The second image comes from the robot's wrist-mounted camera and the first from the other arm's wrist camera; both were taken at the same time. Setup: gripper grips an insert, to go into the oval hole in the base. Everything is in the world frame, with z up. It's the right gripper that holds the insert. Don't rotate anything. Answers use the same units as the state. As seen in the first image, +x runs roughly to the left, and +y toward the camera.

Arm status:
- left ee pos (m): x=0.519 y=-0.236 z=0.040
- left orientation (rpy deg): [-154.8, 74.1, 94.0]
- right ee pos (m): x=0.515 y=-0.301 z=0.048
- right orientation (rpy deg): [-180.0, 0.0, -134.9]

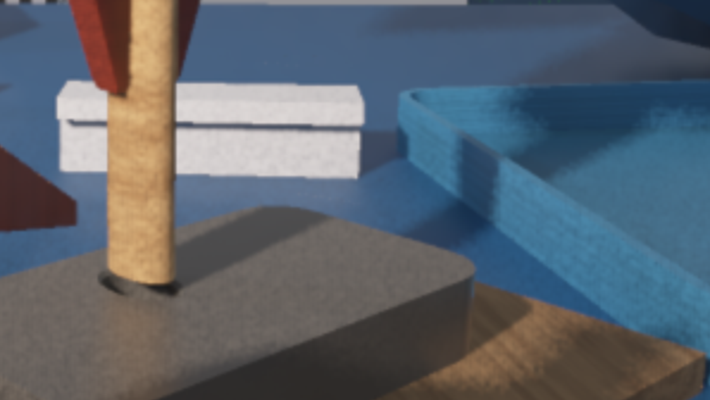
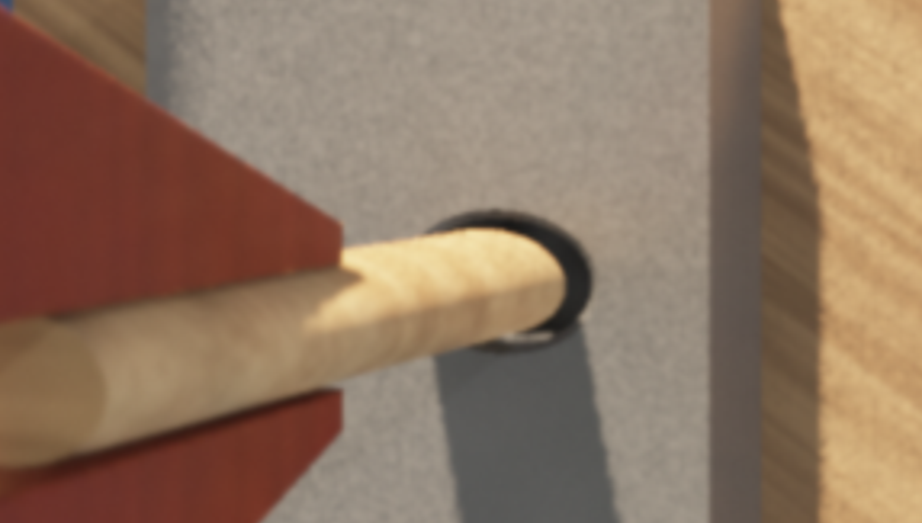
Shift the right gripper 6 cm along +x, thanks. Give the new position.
x=0.575 y=-0.301 z=0.048
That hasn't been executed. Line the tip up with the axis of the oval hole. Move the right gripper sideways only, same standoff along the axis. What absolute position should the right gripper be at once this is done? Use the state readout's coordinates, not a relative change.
x=0.515 y=-0.301 z=0.048
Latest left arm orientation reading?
[-154.8, 74.1, 94.0]
